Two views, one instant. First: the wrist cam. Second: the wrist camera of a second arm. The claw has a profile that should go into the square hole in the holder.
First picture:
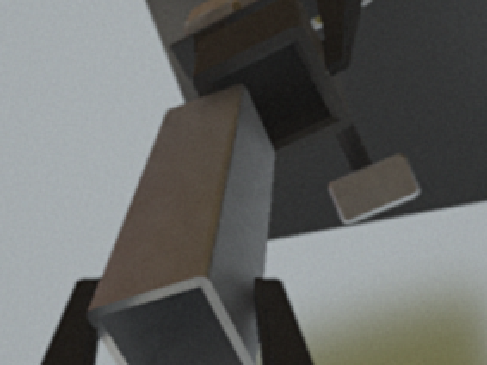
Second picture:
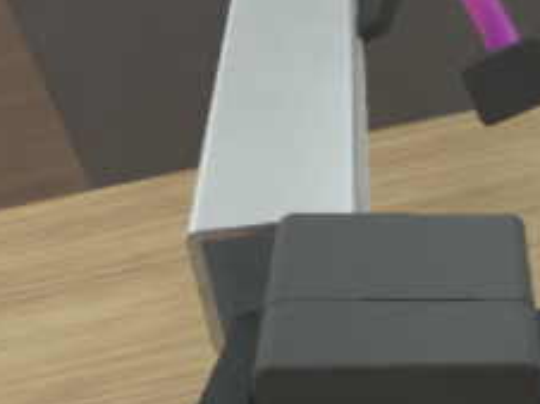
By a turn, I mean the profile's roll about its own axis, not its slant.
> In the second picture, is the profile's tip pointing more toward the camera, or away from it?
toward

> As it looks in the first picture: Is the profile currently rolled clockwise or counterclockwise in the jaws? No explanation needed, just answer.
counterclockwise

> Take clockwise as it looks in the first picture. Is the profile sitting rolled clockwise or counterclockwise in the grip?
counterclockwise

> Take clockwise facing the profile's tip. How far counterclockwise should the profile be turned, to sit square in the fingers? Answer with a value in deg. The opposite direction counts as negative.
+26
